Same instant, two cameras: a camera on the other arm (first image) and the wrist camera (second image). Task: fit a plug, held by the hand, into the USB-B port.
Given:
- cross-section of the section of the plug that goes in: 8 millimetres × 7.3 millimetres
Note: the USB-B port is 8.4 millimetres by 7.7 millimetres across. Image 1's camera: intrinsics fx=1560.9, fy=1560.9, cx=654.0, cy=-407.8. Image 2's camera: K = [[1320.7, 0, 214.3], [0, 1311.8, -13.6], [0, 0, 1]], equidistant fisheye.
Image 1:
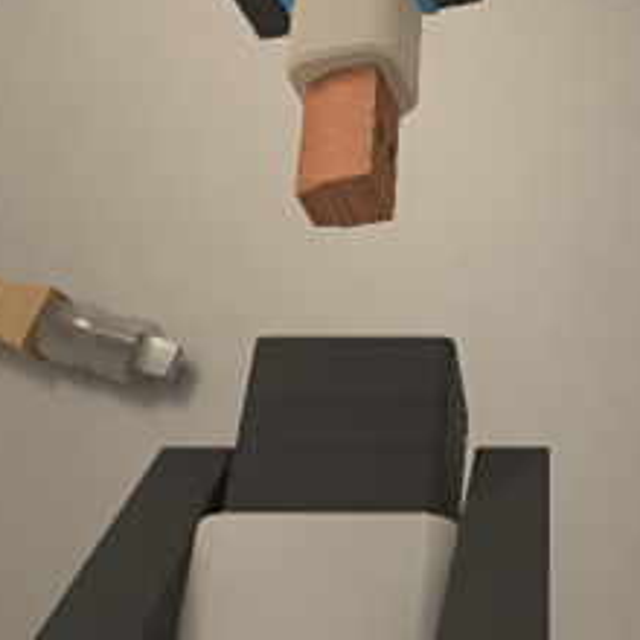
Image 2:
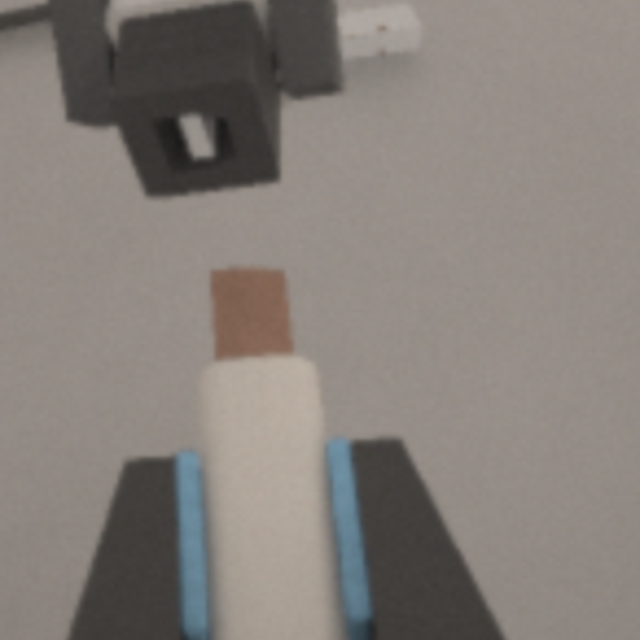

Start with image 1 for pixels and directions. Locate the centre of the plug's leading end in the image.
(342, 205)
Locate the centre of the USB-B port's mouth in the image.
(366, 381)
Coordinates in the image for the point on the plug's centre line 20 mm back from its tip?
(358, 21)
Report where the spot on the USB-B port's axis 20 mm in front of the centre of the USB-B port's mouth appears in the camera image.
(397, 152)
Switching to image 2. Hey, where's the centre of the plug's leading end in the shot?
(249, 289)
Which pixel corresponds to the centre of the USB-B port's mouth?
(196, 142)
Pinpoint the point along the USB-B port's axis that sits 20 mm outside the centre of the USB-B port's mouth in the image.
(186, 289)
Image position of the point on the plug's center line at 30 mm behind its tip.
(272, 560)
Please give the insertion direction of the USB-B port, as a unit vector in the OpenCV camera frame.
[0.04, -0.63, 0.78]
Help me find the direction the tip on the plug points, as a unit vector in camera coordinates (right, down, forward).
[-0.05, -0.64, 0.76]
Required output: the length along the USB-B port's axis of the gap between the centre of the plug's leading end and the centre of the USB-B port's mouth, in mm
17.4 mm
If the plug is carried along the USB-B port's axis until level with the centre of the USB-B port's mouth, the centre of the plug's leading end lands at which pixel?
(252, 164)
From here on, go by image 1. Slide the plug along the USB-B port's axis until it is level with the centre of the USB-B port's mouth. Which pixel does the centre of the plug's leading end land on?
(310, 405)
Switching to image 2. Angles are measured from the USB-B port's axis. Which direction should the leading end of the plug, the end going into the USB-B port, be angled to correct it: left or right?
right
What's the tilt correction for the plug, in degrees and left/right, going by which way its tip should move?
5° right
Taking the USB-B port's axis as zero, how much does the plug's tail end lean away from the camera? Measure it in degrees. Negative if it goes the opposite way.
1
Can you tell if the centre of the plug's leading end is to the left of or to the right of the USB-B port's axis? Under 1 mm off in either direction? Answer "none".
right
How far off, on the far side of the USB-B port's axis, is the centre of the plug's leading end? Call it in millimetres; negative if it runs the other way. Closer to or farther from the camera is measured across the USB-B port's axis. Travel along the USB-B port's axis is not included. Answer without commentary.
3.0
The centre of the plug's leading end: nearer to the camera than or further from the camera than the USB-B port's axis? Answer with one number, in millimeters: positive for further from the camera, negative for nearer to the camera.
3.0
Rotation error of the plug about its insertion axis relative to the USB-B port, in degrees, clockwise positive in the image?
+10
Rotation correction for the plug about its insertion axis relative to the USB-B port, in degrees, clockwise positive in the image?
-10
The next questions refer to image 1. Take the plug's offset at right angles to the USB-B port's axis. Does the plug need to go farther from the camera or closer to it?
Closer to the camera, by 5.4 mm.
